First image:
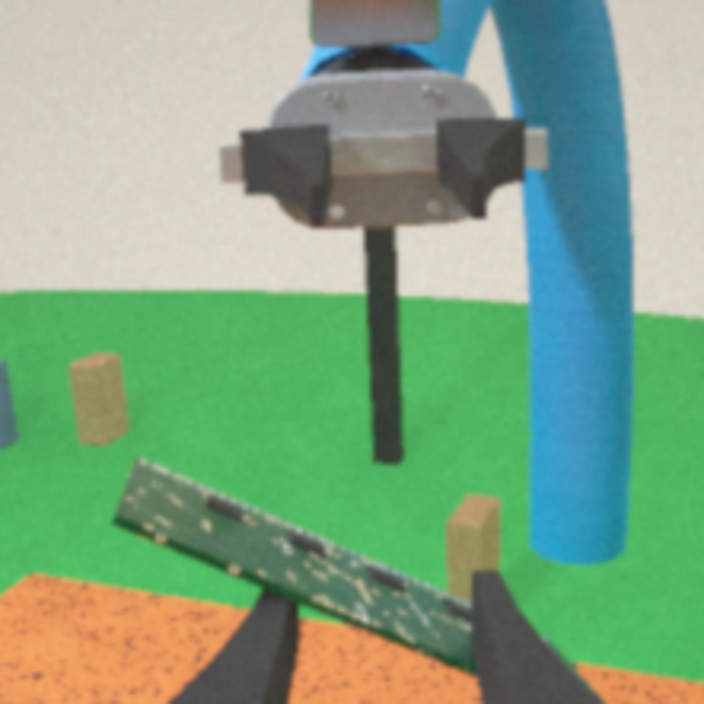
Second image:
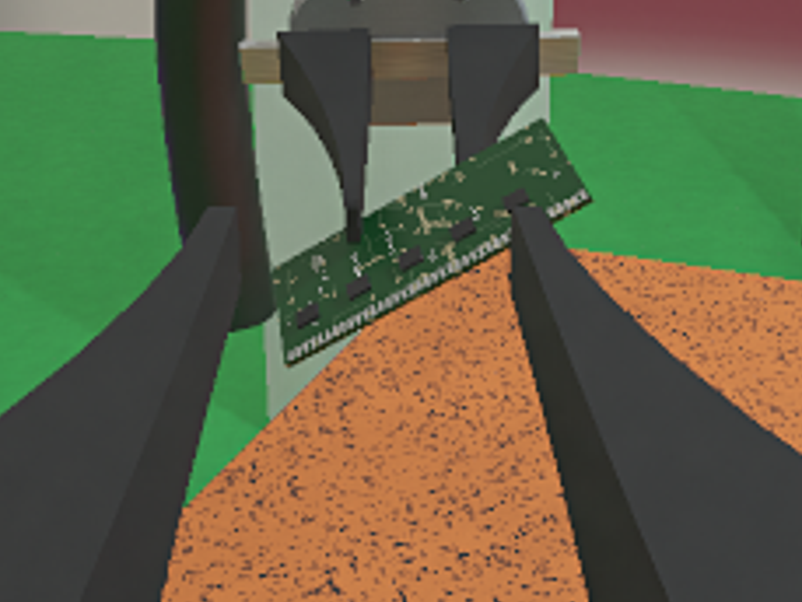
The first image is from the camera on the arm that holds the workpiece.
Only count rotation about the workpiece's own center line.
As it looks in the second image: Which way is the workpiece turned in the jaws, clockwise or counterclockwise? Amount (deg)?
counterclockwise, 27 degrees
